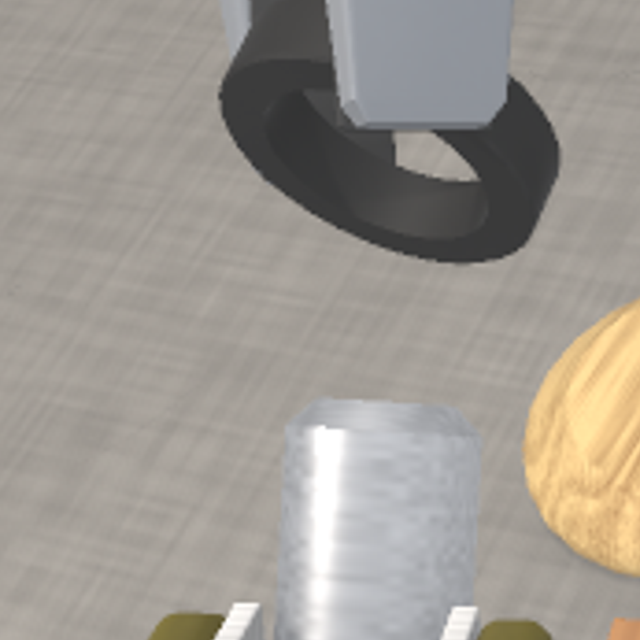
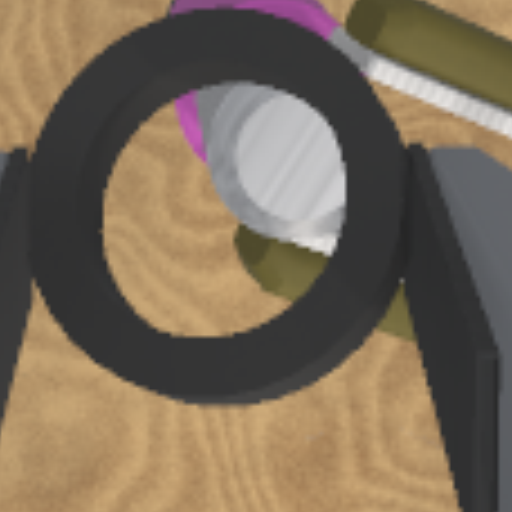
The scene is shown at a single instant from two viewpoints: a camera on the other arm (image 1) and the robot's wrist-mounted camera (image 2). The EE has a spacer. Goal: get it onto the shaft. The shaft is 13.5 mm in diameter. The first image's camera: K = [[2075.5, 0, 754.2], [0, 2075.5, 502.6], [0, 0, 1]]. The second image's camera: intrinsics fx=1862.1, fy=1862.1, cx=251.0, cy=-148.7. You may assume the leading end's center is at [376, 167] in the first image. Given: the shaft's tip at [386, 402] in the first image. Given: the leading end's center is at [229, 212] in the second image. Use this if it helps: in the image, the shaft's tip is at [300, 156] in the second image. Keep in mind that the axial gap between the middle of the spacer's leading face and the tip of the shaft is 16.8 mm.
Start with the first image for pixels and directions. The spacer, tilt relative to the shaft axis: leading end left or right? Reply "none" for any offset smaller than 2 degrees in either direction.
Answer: Left
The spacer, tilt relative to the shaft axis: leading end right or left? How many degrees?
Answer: 19 degrees left
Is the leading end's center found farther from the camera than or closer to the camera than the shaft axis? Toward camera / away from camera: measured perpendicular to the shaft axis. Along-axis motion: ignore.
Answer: Farther
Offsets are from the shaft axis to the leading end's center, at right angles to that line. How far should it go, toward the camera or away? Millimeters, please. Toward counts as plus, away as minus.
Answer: +6 mm
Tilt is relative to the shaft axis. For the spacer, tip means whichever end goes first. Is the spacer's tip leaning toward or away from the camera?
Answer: It's leaning toward the camera.
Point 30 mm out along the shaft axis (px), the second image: [347, 260]
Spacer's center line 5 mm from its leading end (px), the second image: [210, 196]
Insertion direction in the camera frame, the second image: [-0.07, -0.04, 1.00]
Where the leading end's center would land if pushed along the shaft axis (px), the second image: [217, 160]
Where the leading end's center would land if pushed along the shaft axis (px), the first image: [363, 400]
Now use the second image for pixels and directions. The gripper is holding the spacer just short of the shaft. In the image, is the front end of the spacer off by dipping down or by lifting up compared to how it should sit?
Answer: down
